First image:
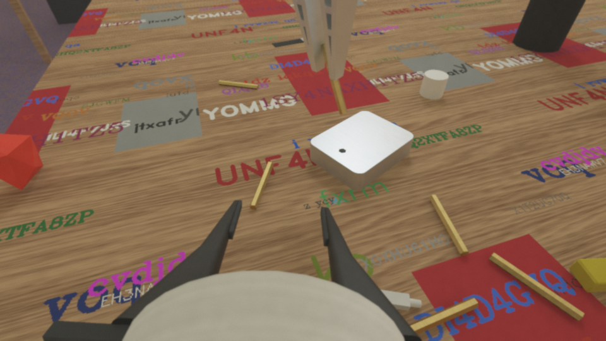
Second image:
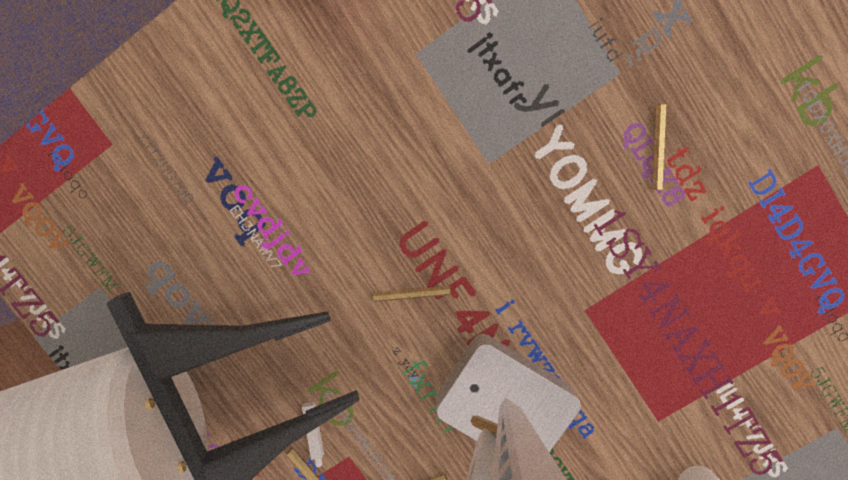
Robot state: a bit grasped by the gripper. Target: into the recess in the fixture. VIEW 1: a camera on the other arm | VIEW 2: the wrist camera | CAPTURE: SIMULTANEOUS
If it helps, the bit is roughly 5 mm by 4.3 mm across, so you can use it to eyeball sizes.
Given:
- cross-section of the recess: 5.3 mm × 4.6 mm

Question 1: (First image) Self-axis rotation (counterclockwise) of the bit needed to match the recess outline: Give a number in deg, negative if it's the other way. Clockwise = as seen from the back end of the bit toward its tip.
0
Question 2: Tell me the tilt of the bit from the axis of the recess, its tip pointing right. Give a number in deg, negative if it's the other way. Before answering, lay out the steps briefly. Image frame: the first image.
Tip at (343, 113)
30 mm back along its center line: (330, 64)
If it were straight, that would be at (347, 66)
The difference has a component of 18.3 px left
At about 1.77 px/mm, that's 18.3 / 1.77 = 10.3 mm
Its back end leans asin(10.3 / 30) = 20° that way, so its tip points right
Answer: 20
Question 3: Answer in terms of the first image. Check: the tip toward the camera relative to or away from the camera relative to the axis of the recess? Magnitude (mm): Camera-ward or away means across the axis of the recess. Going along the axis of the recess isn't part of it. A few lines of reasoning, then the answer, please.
The first image: tip at (343, 113), recess at (342, 150)
The second image: tip at (475, 420), recess at (474, 388)
Let g be the gap along the axis, d the offset away from the first image's camera, and s the offset to the right in the first image
s ≈ -1.4 mm
In the first image it looks 22.7 mm out along the axis: 0.78 g + 0.62 d = 22.7
In the second image it looks -2.2 mm across the axis (right is positive): 1.0 d - 0.04 s = -2.2
Solving: g = 30.9 mm, d = -2.3 mm
Answer: Toward, 2.3 mm
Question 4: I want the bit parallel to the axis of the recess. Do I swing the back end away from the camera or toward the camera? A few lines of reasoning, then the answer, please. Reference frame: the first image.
If it were straight, the bit would be seen about 58° from end-on
It's seen about 78° from end-on
Its back end leans 78 - 58 = 20° away from the camera, so its tip points toward the camera
Answer: Toward
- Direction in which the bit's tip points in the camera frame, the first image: [0.31, 0.89, 0.33]
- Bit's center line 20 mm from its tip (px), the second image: (492, 428)
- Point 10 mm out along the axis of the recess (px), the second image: (476, 398)
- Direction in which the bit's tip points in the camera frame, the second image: [-0.22, 0.26, 0.94]
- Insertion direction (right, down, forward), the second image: [0.04, -0.14, 0.99]
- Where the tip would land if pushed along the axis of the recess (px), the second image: (469, 386)
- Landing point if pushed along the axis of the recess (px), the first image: (340, 152)
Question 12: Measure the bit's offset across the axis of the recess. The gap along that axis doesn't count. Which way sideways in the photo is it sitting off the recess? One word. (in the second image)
left
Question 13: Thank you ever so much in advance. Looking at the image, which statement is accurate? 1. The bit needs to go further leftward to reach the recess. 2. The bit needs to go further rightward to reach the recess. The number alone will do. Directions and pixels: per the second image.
2
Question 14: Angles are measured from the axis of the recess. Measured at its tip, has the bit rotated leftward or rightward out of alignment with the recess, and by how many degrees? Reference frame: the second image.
Leftward, 19°
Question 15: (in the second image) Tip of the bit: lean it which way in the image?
Right
